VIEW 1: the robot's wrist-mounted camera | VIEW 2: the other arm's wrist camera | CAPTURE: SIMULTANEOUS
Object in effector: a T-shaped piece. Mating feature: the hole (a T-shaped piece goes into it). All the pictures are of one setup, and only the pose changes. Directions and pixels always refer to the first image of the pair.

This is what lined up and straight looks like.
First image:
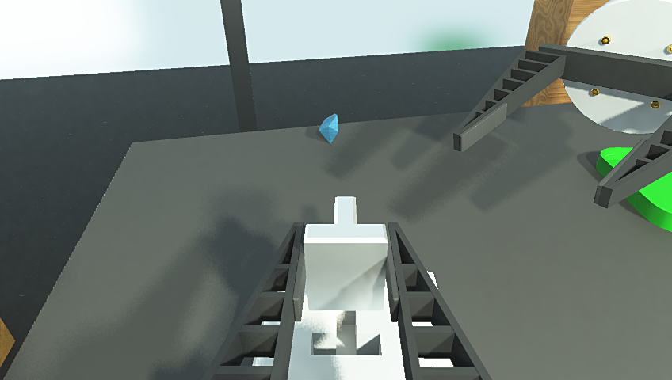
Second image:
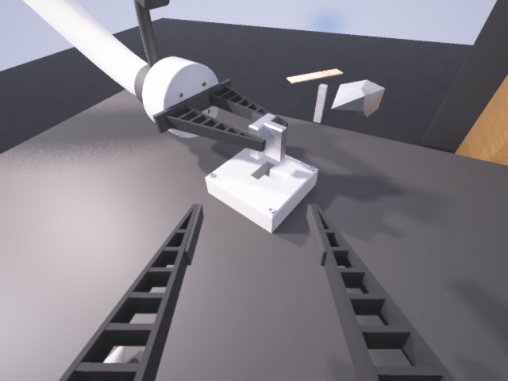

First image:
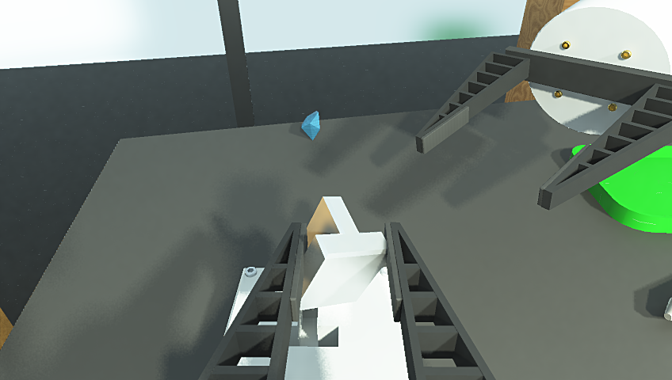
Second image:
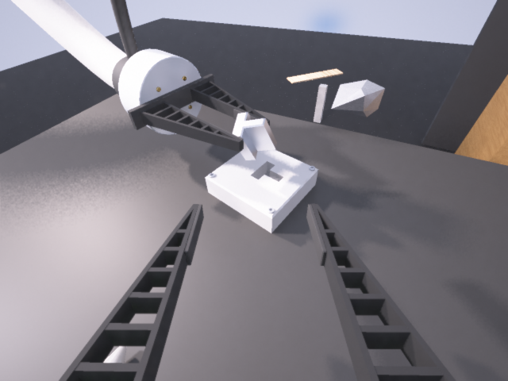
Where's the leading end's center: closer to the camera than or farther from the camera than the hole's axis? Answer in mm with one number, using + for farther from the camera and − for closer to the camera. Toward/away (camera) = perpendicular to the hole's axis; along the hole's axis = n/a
-6.7
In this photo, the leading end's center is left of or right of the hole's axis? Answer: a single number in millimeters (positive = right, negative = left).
4.2
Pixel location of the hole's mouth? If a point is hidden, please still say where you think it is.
x=307, y=319
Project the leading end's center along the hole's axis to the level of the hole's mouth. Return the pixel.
x=317, y=329

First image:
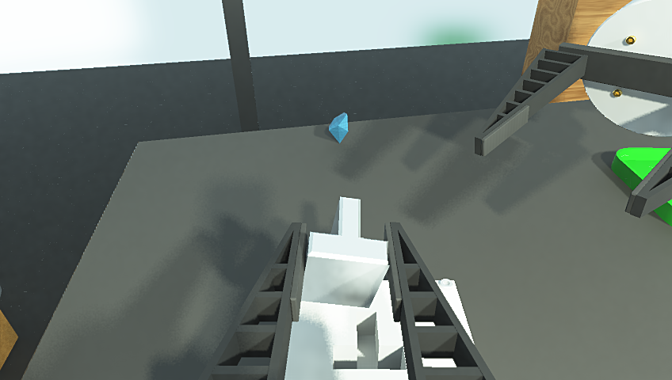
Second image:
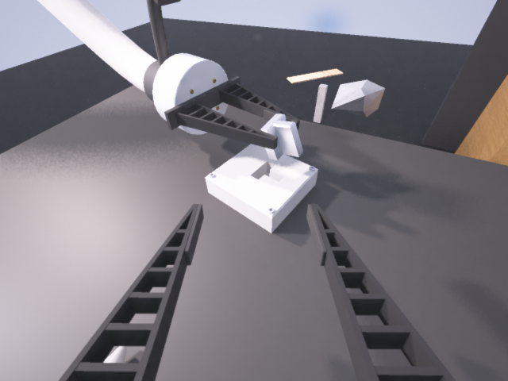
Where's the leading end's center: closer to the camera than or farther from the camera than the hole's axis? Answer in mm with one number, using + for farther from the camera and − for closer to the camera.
13.1
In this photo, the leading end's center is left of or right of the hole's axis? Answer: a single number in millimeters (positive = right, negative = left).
-14.6
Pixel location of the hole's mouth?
x=367, y=338
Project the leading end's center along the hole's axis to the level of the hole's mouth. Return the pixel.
x=336, y=314

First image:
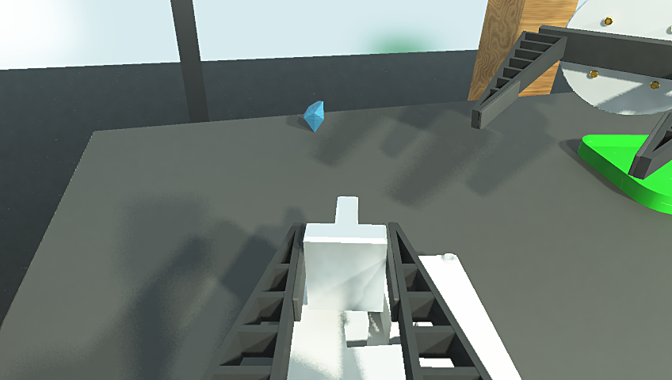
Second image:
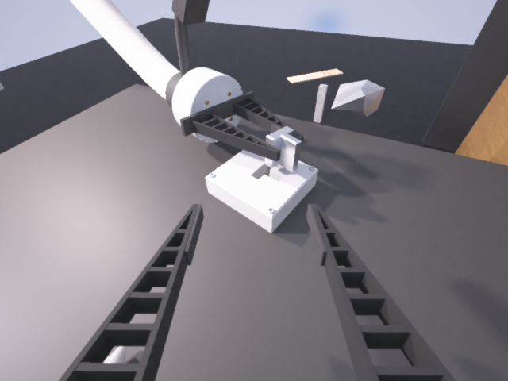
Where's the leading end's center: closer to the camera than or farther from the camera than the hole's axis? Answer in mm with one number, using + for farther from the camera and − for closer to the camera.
6.4
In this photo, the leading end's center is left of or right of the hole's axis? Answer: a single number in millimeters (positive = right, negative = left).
-14.7
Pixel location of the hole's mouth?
x=379, y=314
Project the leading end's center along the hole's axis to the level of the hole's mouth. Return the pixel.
x=345, y=299

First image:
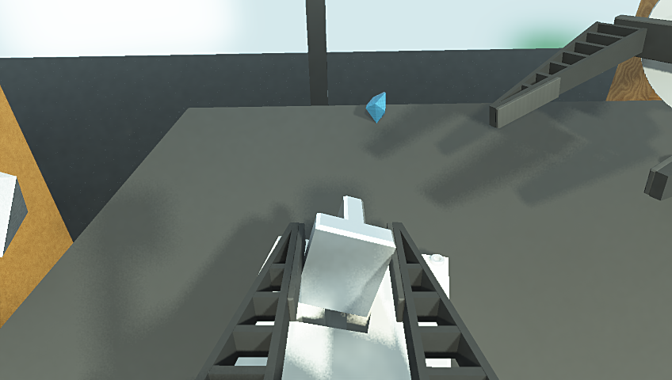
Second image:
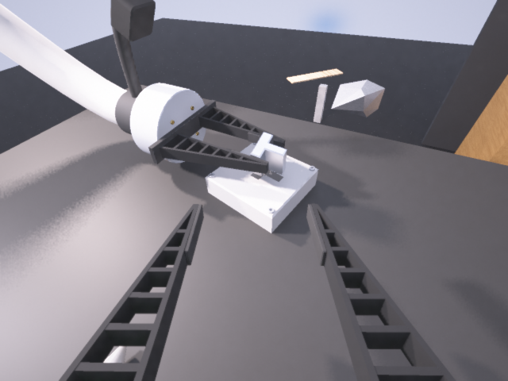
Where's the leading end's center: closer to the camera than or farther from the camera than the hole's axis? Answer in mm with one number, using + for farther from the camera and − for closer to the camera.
0.4
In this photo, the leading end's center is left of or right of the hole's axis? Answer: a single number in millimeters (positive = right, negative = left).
-2.8
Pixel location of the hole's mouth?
x=337, y=298
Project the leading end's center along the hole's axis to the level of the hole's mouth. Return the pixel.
x=330, y=298

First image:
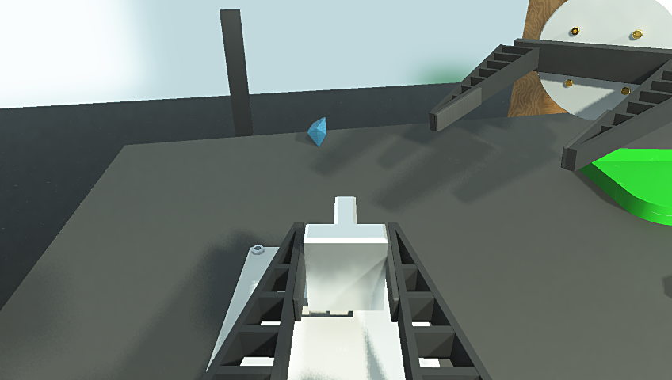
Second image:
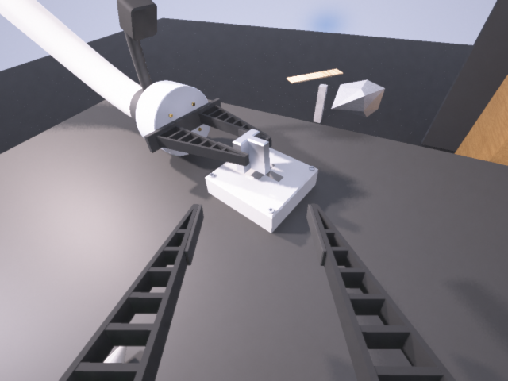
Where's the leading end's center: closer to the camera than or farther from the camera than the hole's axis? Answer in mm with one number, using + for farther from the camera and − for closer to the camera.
-8.9
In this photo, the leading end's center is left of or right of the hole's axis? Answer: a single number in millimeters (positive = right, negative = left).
11.8
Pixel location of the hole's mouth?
x=319, y=292
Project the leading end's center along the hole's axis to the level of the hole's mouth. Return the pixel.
x=345, y=305
